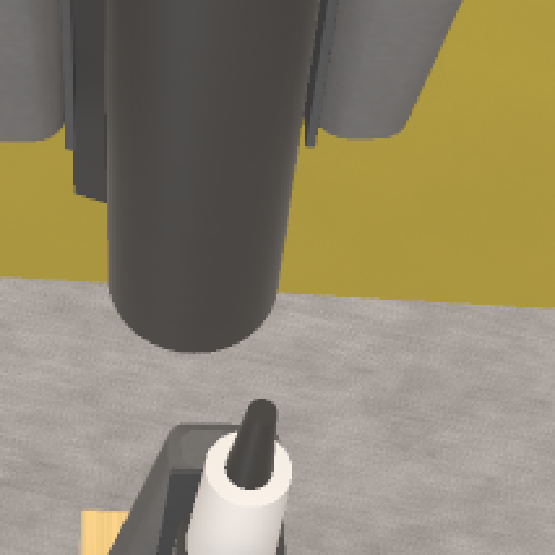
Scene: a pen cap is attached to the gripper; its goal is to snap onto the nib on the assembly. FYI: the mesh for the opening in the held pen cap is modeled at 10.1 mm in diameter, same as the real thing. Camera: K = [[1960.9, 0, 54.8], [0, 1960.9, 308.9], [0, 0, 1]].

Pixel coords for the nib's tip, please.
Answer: (262, 411)

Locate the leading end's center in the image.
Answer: (192, 279)

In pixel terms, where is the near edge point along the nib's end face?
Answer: (259, 424)

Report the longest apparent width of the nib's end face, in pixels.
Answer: 31

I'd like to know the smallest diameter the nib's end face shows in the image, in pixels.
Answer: 26

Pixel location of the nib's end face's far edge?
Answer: (264, 398)

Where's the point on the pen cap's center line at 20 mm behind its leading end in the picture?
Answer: (202, 134)

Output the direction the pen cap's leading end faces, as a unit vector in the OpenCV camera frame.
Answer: [0.03, 0.48, 0.88]

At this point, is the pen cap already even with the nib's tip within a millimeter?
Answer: no

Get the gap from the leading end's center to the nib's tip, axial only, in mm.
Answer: 27.8

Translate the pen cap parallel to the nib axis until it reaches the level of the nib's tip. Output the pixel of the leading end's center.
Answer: (164, 458)

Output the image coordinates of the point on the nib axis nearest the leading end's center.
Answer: (305, 229)

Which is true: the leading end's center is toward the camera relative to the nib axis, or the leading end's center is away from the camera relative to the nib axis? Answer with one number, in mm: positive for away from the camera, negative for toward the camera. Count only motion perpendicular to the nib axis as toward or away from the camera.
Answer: -6.8

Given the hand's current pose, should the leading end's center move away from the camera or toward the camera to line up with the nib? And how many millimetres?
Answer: 6.8 mm away

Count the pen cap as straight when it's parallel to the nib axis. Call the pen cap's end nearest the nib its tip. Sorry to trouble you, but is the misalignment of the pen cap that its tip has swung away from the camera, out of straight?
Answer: Yes

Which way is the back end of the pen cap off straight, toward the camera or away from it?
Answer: Toward the camera, by 6°.

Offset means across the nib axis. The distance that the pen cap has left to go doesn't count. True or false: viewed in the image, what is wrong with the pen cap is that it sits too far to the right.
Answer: False

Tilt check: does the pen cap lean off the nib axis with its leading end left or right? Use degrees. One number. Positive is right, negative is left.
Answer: 2

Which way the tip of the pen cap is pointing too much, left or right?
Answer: It points too much to the right.
